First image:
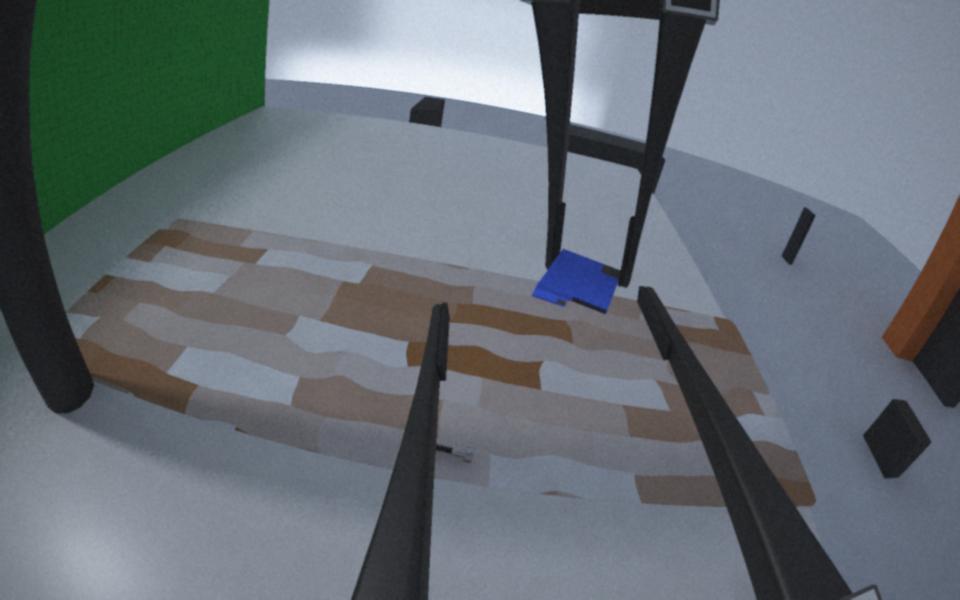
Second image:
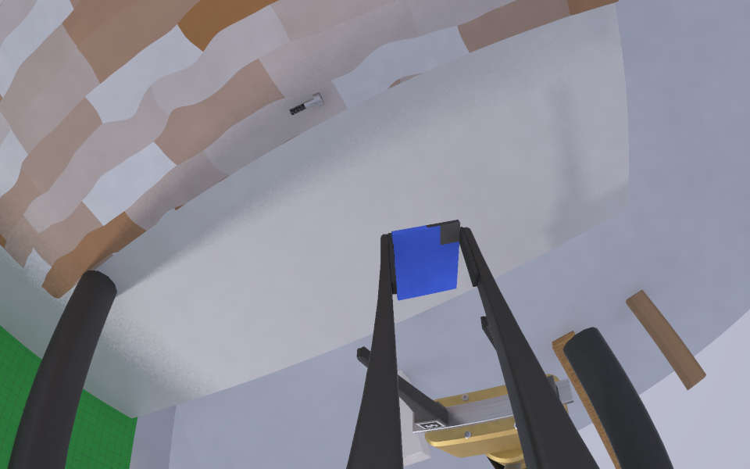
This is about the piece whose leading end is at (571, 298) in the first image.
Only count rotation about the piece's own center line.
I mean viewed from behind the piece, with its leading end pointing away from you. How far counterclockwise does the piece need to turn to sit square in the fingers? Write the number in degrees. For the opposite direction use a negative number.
-9

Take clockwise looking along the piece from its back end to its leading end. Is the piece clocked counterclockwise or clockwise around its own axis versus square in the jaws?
Counterclockwise
